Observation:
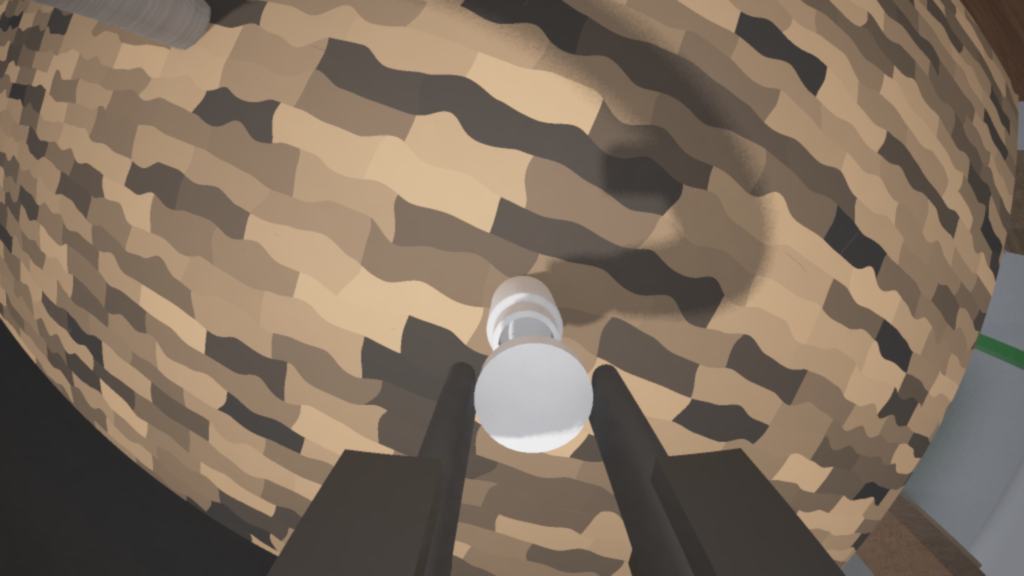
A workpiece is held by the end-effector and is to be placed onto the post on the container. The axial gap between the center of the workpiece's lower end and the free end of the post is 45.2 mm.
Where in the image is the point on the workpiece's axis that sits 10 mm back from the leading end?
(533, 398)
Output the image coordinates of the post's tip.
(526, 344)
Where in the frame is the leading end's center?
(532, 387)
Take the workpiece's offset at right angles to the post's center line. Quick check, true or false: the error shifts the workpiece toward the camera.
True
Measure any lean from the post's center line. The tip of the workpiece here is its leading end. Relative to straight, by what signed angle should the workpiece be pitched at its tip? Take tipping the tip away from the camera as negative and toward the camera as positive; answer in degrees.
+6°
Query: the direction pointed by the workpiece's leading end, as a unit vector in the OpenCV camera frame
[0.03, -0.11, 0.99]
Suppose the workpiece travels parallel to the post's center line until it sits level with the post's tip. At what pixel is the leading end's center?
(527, 342)
